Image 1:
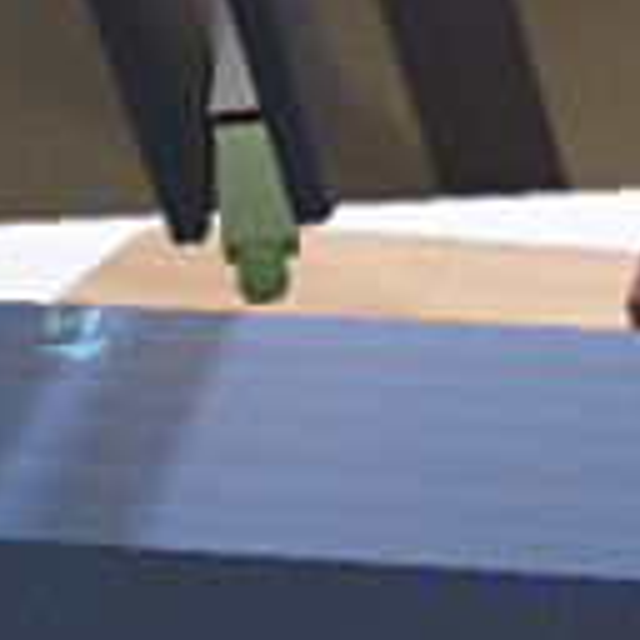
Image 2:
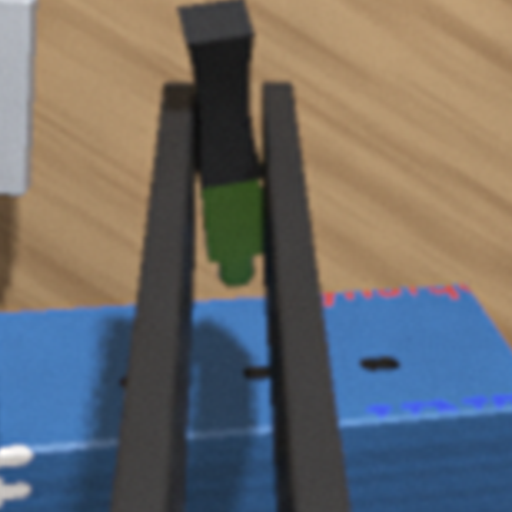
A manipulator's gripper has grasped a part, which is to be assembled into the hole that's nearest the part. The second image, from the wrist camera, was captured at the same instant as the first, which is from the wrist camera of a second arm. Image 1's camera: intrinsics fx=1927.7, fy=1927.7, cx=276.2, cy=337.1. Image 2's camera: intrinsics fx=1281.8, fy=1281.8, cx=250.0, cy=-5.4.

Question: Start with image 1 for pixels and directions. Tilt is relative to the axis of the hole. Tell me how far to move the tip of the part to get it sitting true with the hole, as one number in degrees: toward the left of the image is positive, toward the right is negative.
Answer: 12°
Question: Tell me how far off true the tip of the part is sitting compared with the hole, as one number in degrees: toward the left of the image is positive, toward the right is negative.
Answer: -12°
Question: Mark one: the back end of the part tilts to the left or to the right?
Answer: left
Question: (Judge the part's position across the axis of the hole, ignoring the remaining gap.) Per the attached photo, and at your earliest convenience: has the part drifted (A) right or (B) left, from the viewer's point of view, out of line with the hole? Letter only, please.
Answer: B
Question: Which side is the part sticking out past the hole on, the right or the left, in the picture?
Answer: left
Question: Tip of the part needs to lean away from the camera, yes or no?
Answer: No
